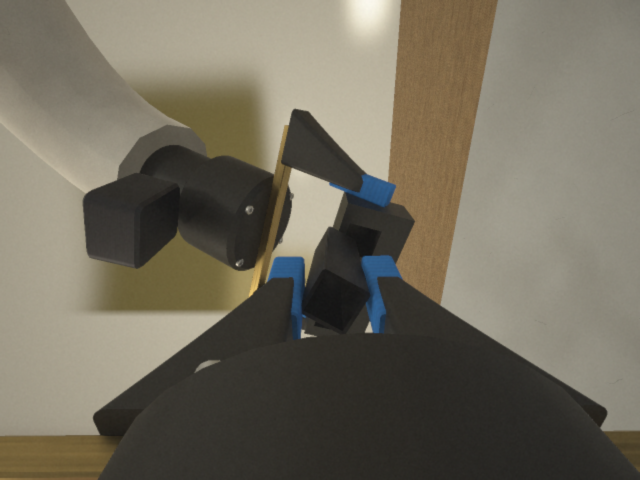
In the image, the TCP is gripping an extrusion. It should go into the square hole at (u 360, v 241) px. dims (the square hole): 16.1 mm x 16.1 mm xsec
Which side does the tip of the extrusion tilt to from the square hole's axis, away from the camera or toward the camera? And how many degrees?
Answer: 13° away
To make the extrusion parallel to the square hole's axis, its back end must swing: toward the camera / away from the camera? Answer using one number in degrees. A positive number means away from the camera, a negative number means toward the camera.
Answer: 13
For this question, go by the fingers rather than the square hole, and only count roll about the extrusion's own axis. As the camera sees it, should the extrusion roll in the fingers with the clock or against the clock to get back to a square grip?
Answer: against the clock
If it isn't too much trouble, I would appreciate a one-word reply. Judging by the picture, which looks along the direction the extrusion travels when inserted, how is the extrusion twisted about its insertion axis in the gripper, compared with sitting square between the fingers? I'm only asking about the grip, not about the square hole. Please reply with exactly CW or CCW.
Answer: CW
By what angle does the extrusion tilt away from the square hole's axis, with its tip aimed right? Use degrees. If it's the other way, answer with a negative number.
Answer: 0
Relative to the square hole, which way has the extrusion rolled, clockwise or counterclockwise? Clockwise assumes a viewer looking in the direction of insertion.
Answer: Clockwise
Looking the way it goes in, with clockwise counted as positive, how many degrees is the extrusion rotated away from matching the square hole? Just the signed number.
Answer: +13
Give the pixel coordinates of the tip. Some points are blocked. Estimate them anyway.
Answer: (335, 246)
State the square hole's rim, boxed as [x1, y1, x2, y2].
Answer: [339, 223, 381, 259]
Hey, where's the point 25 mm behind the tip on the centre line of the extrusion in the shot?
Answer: (334, 261)
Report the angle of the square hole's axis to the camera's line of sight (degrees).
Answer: 27
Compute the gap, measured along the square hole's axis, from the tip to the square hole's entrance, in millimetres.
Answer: 2.4
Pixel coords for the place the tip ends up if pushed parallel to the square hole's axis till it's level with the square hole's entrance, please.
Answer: (334, 244)
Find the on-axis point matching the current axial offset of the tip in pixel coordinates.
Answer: (361, 244)
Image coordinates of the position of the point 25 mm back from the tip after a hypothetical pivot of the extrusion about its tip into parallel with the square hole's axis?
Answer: (337, 274)
